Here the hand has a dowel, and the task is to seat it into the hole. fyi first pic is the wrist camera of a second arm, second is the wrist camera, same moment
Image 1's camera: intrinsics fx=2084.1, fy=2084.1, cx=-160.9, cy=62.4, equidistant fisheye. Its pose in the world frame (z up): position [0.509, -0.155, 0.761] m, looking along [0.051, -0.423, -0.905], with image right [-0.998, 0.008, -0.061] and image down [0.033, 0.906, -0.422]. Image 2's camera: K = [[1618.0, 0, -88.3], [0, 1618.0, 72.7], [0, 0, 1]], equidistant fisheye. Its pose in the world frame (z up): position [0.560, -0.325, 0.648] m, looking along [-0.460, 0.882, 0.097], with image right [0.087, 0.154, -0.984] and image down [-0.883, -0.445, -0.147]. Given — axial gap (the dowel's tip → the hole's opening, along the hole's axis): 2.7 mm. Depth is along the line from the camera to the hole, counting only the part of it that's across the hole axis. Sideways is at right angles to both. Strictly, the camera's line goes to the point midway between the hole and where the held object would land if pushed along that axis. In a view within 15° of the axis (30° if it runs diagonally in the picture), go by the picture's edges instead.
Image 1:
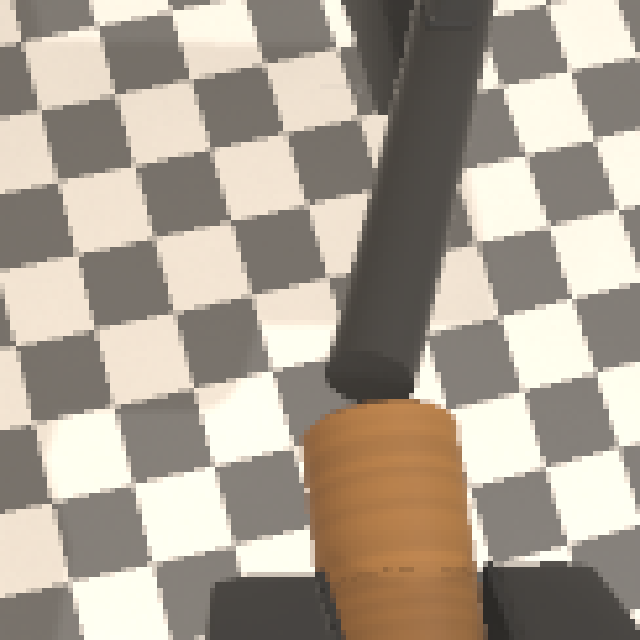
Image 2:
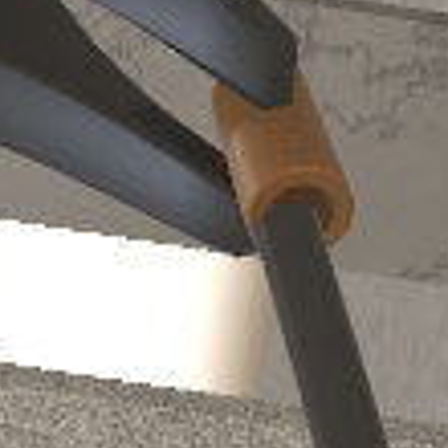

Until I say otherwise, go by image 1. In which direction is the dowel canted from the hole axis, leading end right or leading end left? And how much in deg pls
17° left
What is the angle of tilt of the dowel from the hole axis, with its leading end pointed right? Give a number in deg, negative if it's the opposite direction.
-17
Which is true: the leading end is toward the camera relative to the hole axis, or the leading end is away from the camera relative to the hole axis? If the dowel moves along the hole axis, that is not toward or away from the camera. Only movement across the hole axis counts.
Toward
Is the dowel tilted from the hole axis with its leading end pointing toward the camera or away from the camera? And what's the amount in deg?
13° toward
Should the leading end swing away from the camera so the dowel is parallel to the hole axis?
Yes
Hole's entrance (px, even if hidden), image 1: (378, 428)
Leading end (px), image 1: (370, 379)
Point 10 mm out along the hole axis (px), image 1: (362, 298)
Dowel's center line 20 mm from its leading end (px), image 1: (421, 161)
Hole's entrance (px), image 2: (301, 215)
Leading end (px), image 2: (284, 223)
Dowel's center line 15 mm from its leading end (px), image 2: (324, 355)
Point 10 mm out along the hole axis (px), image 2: (321, 274)
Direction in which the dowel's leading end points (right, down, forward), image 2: [-0.11, -0.74, 0.67]
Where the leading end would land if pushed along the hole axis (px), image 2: (280, 208)
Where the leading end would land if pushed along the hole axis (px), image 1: (374, 415)
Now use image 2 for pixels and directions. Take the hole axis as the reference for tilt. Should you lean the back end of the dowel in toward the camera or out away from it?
toward
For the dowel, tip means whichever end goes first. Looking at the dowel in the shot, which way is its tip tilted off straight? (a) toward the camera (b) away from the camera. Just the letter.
a
